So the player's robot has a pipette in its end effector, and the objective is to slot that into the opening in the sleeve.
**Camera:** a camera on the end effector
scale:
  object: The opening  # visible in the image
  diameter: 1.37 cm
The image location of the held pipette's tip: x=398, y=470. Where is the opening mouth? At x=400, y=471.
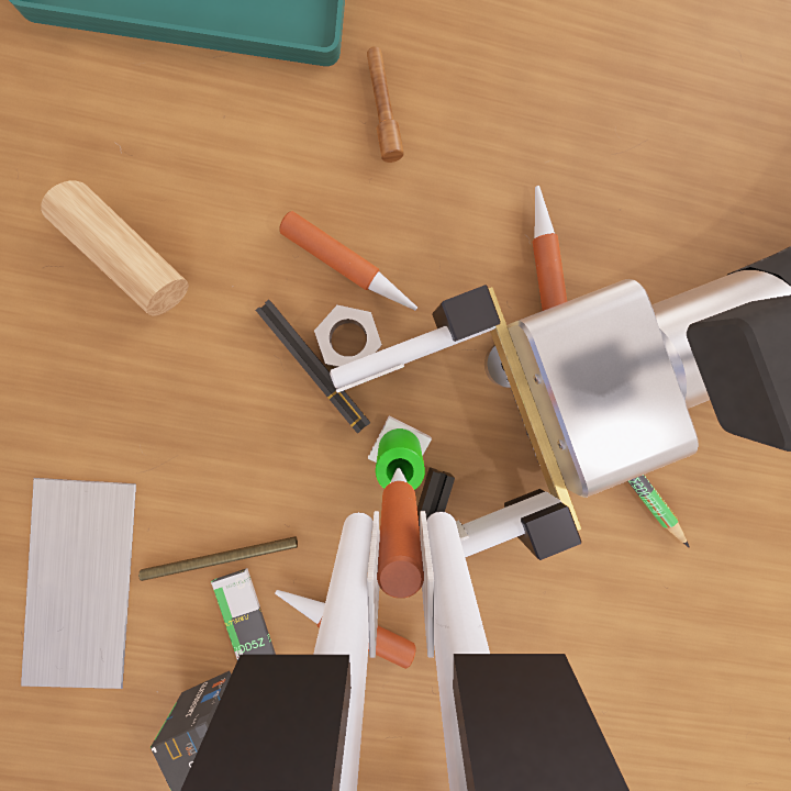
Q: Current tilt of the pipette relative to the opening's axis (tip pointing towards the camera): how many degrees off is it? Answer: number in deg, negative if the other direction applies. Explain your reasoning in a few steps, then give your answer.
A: Tip at x=398, y=470
50 mm back along its center line: x=399, y=518
If it were straight, that would be at x=398, y=519
The difference has a component of 0.7 px closer to the camera
At about 2.45 px/mm, that's 0.7 / 2.45 = 0.3 mm
Its rear end leans asin(0.3 / 50) = 0° that way
So: 0
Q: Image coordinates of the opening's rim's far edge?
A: x=400, y=484
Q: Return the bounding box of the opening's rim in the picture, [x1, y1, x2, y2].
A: [386, 458, 413, 484]
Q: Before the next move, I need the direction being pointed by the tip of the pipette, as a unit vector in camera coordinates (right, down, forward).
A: [0.01, -0.19, 0.98]
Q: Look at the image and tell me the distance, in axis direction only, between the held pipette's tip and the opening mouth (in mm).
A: 0.2 mm
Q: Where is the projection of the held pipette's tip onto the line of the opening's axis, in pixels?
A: x=400, y=471
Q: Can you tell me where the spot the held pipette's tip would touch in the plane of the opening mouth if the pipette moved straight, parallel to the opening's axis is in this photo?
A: x=398, y=470
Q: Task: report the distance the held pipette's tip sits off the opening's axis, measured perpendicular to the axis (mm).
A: 0.9 mm
